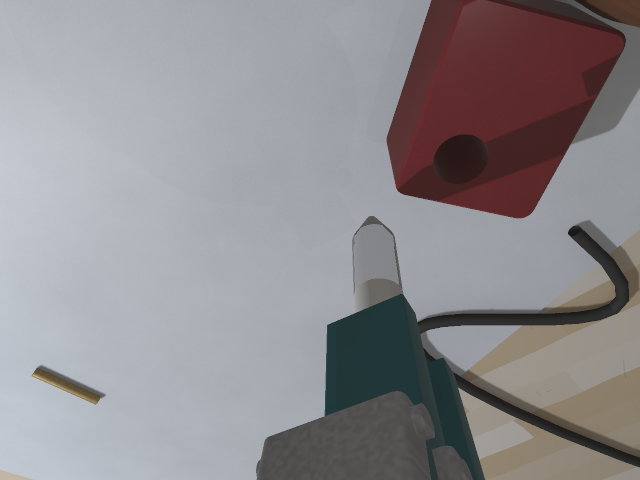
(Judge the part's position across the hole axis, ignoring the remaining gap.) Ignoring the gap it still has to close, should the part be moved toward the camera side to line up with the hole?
Yes

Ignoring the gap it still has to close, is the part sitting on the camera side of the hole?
No

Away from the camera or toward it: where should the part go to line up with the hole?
Toward it

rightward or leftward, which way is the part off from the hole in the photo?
leftward

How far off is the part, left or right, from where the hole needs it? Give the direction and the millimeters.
31.4 mm left

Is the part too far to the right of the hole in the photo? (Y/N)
N
